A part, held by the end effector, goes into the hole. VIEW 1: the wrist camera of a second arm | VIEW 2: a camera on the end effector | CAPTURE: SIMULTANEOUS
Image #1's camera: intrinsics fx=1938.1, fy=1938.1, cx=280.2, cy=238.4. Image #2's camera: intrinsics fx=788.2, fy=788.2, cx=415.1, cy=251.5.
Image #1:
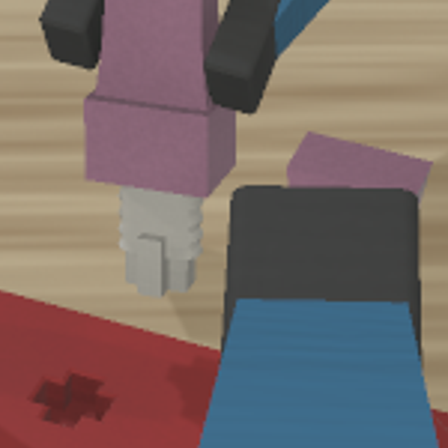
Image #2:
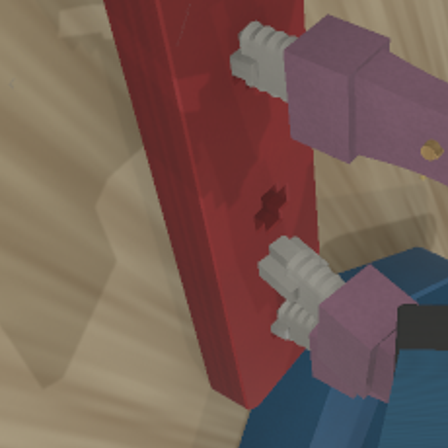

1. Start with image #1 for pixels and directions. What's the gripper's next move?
Tilt the part's rear end 13 degrees nearer to the camera, pivoting on its tip. Move the part 11.5 mm to the left and 10.0 mm nearer to the camera. Then push it straight in.
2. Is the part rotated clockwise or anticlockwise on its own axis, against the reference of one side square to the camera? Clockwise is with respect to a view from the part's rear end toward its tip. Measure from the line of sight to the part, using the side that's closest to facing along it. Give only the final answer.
clockwise
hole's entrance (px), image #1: (72, 397)
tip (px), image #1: (160, 283)
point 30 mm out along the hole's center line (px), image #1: (72, 219)
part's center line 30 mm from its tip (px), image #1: (161, 72)
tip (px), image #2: (276, 254)
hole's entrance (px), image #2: (272, 208)
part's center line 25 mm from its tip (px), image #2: (380, 344)
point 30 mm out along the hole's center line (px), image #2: (404, 272)
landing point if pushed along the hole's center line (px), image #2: (223, 227)
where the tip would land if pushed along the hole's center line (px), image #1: (158, 349)
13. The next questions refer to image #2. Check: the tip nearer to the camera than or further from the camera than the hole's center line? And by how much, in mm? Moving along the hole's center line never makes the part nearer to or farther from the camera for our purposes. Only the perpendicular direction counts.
nearer, 13.4 mm
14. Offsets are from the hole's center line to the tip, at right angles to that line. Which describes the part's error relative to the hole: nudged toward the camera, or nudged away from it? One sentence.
It's nudged toward the camera.
